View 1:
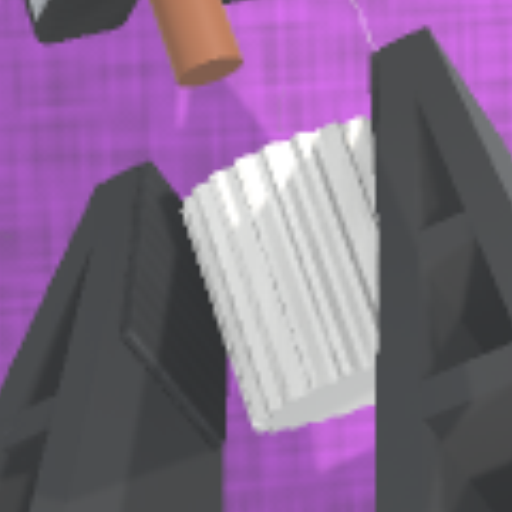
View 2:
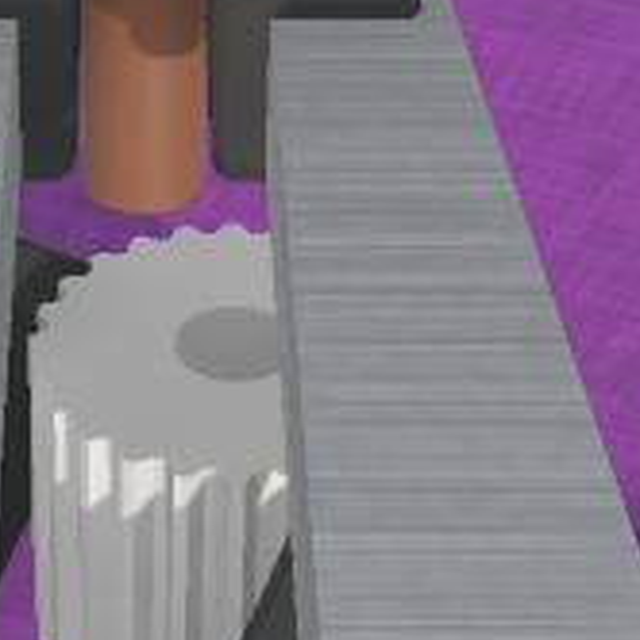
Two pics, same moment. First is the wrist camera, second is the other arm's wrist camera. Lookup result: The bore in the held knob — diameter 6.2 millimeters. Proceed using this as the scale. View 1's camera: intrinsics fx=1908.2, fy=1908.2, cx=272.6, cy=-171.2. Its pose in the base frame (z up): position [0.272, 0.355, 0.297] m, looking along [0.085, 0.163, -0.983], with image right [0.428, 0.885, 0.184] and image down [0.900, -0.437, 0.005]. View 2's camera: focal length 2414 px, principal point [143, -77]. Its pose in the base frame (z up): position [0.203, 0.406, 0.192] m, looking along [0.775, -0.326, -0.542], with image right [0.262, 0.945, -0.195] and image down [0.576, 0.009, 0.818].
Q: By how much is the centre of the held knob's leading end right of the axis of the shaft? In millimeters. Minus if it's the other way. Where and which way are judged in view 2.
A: 4.7
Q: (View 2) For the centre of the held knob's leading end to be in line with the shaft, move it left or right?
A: Left
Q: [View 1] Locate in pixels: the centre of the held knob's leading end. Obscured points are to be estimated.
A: [301, 168]
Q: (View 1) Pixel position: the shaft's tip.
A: [210, 72]
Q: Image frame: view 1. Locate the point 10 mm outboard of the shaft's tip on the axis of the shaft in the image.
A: [248, 183]
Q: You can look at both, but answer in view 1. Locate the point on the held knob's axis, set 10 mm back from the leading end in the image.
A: [342, 283]
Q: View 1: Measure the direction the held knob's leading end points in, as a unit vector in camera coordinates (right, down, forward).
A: [-0.33, -0.85, 0.41]
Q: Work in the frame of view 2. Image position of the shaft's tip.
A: [142, 178]
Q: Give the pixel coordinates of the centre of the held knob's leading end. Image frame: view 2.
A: [235, 343]
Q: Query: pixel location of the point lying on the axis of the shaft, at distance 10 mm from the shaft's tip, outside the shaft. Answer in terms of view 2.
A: [141, 342]
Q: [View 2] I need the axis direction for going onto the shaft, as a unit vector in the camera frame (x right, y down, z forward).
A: [0.00, -0.88, -0.47]
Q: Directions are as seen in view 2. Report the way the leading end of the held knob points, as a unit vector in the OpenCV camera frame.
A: [0.00, -0.88, -0.47]
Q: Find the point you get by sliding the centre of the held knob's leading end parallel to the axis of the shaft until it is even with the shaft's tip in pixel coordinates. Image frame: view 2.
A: [239, 180]
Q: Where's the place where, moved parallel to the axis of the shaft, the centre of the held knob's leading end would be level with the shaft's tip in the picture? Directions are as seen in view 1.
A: [262, 59]
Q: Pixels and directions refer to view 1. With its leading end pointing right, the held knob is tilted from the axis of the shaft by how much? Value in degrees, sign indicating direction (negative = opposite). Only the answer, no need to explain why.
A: 0
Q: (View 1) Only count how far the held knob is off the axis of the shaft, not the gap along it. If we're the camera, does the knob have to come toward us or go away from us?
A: toward us
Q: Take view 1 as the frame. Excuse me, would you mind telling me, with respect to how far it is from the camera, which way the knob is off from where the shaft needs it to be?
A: Too far from the camera
